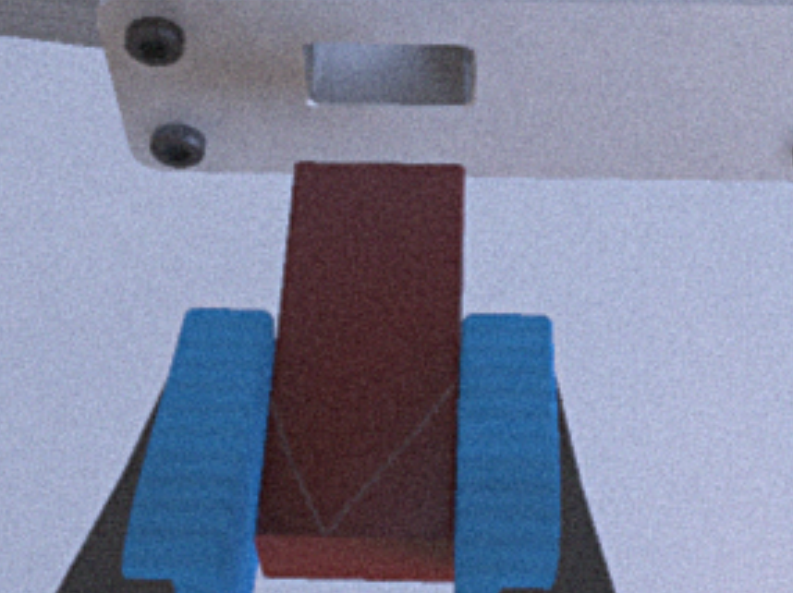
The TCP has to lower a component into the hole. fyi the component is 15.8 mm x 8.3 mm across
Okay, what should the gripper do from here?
It's lined up and straight, so guide it straight in.
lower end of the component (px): x=381, y=189
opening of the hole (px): x=388, y=77
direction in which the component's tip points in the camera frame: [0.03, -0.77, 0.64]
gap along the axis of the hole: 14.0 mm
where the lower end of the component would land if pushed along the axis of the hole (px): x=388, y=75
